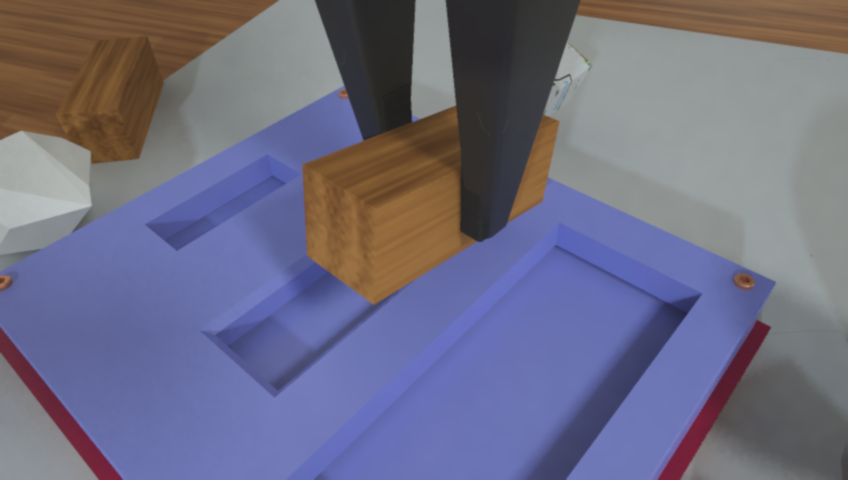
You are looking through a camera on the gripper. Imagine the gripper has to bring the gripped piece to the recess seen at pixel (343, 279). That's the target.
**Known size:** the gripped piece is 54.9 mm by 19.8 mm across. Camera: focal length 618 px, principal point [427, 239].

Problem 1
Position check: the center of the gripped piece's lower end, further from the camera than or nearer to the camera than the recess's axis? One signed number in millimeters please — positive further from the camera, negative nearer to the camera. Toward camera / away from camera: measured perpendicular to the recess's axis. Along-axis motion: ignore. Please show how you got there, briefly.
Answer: Bottom at [434, 226], recess at [343, 279]
Gap along the axis ≈ 12.8 mm
Pushed straight in, it lands at [435, 266]
Its miss has a component of 2.5 px further from the camera
Scale that way ≈ 3.09 px/mm
Offset = 2.5 / 3.09 = 0.8 mm
Final answer: 0.8

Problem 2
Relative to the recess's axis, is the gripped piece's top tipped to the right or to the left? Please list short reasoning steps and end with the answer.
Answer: Bottom at [434, 226]
20 mm back along its center line: [442, 145]
If it were straight, that would be at [432, 152]
The difference has a component of 11.3 px to the right
At about 4.97 px/mm, that's 11.3 / 4.97 = 2.3 mm
Its top leans asin(2.3 / 20) = 7° that way, so its bottom points to the left
Final answer: right

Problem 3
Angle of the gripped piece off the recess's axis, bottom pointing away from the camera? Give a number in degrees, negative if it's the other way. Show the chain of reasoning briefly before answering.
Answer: If it were straight, the gripped piece would be seen about 48° from end-on
It's seen about 56° from end-on
Its top leans 56 - 48 = 8° further from the camera, so its bottom points nearer to the camera
Final answer: -8

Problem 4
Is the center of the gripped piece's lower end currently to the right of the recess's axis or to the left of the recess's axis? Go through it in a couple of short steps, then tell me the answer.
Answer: Bottom at [434, 226], recess at [343, 279]
Gap along the axis ≈ 12.8 mm
Pushed straight in, it lands at [435, 266]
Its miss has a component of 93.2 px to the right
Scale that way ≈ 4.29 px/mm
Offset = 93.2 / 4.29 = 21.7 mm
Final answer: right
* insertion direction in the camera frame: [0.03, 0.73, 0.69]
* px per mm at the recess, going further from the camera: 3.1
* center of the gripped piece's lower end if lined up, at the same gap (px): [336, 239]
